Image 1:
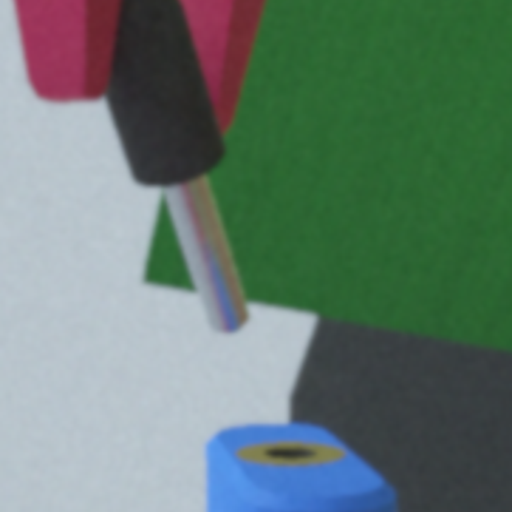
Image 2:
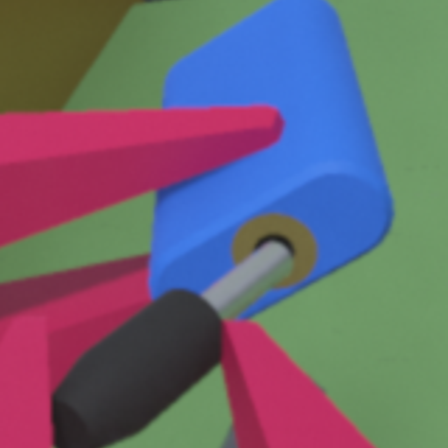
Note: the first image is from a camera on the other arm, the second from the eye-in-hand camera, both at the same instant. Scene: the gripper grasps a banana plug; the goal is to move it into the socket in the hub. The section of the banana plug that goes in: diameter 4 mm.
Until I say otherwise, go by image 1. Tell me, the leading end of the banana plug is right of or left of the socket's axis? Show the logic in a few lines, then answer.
Leading end at (230, 324), socket at (290, 453)
Gap along the axis ≈ 11.6 mm
Pushed straight in, it lands at (233, 448)
Its miss has a component of 57.1 px left
Scale that way ≈ 10.83 px/mm
Offset = 57.1 / 10.83 = 5.3 mm
Answer: left
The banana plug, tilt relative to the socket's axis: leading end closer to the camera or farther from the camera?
farther
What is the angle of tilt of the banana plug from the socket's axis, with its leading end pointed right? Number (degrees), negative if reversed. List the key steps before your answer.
Leading end at (230, 324)
30 mm back along its center line: (138, 37)
If it were straight, that would be at (224, 0)
The difference has a component of 78.4 px left
At about 11.4 px/mm, that's 78.4 / 11.4 = 6.9 mm
Its back end leans asin(6.9 / 30) = 13° that way, so its leading end points right
Answer: +13
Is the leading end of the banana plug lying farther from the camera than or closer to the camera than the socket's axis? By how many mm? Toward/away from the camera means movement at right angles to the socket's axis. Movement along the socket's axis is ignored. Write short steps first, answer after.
Image 1: leading end at (230, 324), socket at (290, 453)
Image 2: leading end at (279, 257), socket at (274, 251)
Let g be the gap along the axis, d the offset away from image 1's camera, and s the offset to the right in image 1
s ≈ -5.3 mm
In image 1 it looks 11.8 mm out along the axis: 0.98 g + 0.22 d = 11.8
In image 2 it looks 0.5 mm across the axis (right is positive): 0.95 d + 0.32 s = 0.5
Solving: g = 11.5 mm, d = 2.3 mm
Answer: farther, 2.3 mm
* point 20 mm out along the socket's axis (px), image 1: (286, 234)
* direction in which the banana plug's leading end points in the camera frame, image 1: [0.28, 0.83, 0.48]
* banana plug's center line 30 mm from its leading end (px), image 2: (120, 385)
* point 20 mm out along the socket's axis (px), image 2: (283, 346)
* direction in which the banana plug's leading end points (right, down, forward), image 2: [0.66, -0.24, 0.72]
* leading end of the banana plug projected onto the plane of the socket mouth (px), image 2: (274, 208)
